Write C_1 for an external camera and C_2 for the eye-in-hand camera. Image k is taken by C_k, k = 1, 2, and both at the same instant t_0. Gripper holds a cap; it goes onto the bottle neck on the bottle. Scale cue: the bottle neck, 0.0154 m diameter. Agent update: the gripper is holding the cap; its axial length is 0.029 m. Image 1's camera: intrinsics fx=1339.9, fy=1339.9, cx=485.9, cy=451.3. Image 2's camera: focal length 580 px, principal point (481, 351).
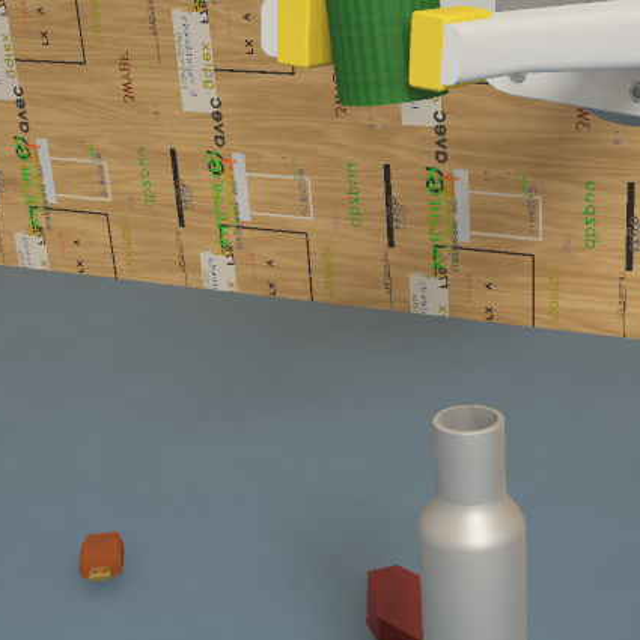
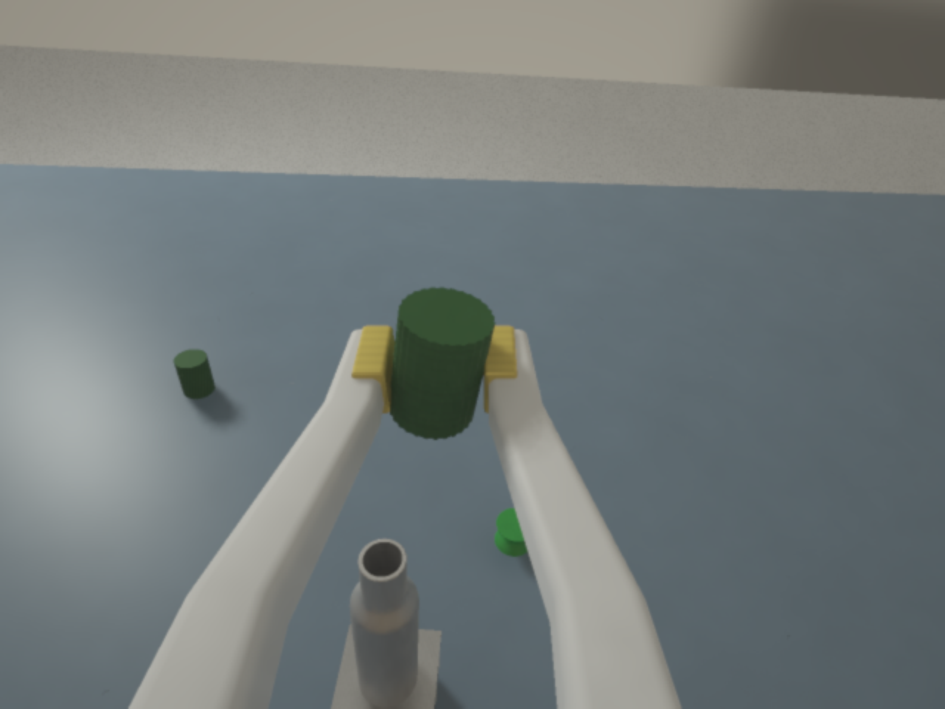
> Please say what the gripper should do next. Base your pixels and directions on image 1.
Swing the cap's rear end 4° right and 4° to the near side, pivoting on its lower end. Shift the cap 12.5 mm right and 6.3 mm to the near side. Then guide it straight on.
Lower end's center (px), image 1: (393, 97)
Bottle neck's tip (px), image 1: (468, 418)
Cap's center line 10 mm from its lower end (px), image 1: (387, 44)
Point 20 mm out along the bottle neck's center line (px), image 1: (465, 329)
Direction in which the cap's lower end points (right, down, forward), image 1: [0.09, 0.93, 0.36]
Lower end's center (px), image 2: (431, 407)
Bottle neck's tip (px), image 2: (382, 558)
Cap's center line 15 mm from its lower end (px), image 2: (439, 362)
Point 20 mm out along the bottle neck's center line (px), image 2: (380, 520)
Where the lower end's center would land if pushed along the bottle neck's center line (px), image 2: (426, 557)
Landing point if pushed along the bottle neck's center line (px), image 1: (409, 409)
